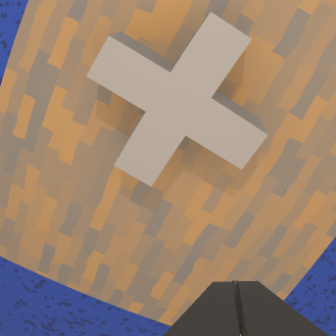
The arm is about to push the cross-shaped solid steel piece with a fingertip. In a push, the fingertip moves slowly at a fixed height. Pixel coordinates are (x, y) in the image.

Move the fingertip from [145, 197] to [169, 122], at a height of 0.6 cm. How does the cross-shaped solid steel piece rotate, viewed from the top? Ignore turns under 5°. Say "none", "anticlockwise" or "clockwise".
none
